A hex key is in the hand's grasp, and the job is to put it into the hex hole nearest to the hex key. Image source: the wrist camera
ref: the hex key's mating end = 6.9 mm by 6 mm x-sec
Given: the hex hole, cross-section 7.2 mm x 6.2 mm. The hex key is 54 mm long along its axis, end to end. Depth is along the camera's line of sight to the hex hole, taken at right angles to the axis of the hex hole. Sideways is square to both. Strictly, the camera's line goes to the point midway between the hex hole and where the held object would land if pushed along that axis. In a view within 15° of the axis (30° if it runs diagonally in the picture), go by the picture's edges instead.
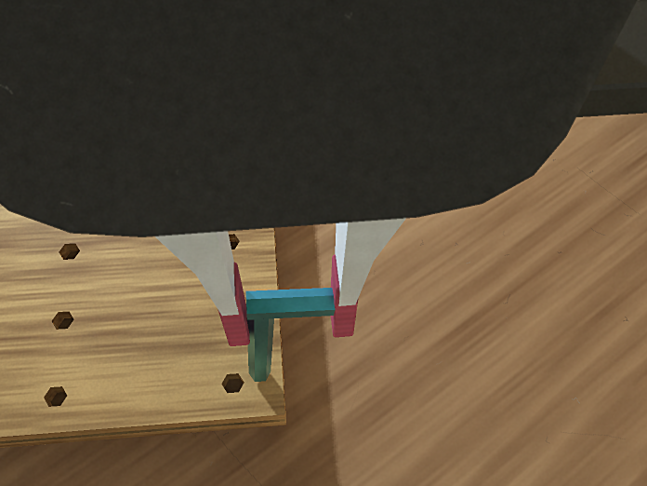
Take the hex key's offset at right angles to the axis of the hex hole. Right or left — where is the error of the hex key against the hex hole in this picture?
Right
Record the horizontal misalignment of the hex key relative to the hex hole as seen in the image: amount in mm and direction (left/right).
8.9 mm right
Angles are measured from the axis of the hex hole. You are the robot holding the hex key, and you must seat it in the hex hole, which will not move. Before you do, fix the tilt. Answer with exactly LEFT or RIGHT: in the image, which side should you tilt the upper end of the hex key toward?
LEFT
